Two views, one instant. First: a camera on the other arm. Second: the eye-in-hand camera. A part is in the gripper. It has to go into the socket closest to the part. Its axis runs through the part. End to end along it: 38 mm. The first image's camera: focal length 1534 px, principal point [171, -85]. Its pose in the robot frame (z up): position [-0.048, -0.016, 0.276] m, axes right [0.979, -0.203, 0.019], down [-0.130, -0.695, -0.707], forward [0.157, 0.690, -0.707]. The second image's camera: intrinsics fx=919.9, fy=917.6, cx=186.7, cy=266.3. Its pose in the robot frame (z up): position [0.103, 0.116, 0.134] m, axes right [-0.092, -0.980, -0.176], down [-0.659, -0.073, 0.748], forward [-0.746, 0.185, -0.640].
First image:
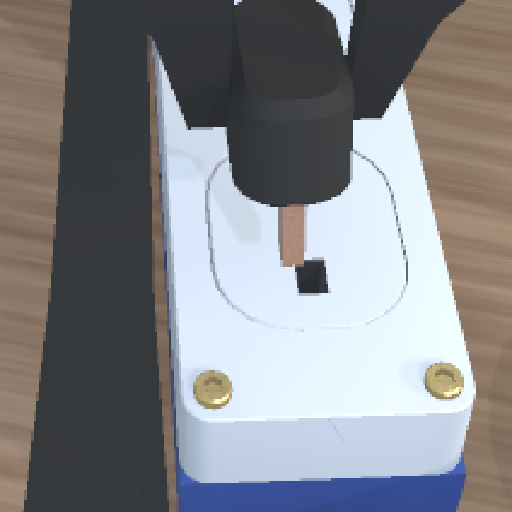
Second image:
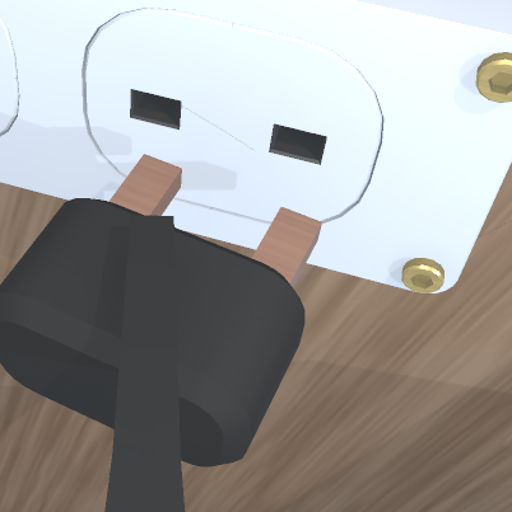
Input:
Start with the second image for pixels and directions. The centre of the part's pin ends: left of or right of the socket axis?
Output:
right
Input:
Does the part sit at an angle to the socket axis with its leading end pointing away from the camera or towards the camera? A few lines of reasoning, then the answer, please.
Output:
If it were straight, the part would be seen about 46° from end-on
It's seen about 50° from end-on
Its rear end leans 50 - 46 = 4° away from the camera, so its leading end points towards the camera
Final answer: towards
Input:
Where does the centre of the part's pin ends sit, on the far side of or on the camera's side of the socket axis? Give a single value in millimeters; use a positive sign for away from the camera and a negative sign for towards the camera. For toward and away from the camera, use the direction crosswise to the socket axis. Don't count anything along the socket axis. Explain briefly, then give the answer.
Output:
The second image: leading end at [231, 194], socket at [225, 126]
The first image: leading end at [284, 215], socket at [304, 229]
Let g be the gap along the axis, d the offset away from the second image's camera, and s the offset to the right in the second image
s ≈ 4.5 mm
In the second image it looks 8.7 mm out along the axis: 0.67 g + 0.74 d - 0.02 s = 8.7
In the first image it looks -3.9 mm across the axis (right is positive): -1.0 d + 0.01 s = -3.9
Solving: g = 8.8 mm, d = 3.9 mm
Final answer: 3.9
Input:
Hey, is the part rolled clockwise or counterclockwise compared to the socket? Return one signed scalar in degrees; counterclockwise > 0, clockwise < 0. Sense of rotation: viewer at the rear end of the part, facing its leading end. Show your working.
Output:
Across its leading end, its midline runs from [145, 161] to [321, 229]
Matched to the socket, that would run from [145, 161] to [321, 229]
So it's rolled about 0°
Final answer: 0
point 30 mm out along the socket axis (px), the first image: [315, 118]
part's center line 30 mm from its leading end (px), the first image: [284, 81]
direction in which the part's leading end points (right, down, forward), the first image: [0.03, 0.87, 0.49]
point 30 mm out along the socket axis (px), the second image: [164, 273]
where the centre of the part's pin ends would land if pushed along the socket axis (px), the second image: [245, 156]
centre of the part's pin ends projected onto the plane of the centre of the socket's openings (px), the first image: [281, 245]
